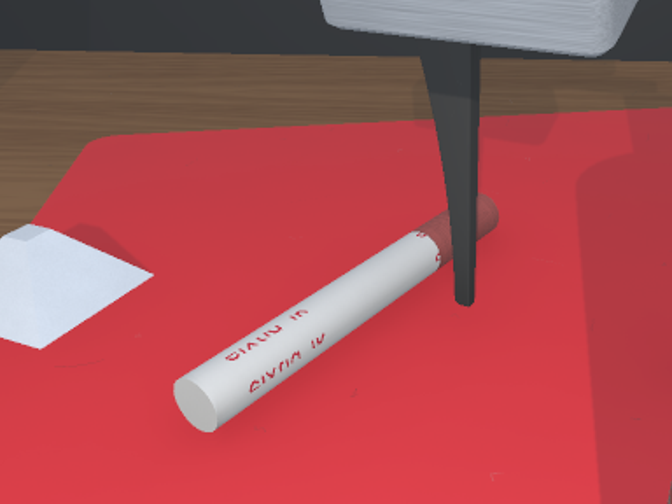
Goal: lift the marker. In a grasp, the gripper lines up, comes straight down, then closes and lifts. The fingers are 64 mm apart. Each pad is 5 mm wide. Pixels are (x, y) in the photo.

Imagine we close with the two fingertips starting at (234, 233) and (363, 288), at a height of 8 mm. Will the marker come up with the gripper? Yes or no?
No
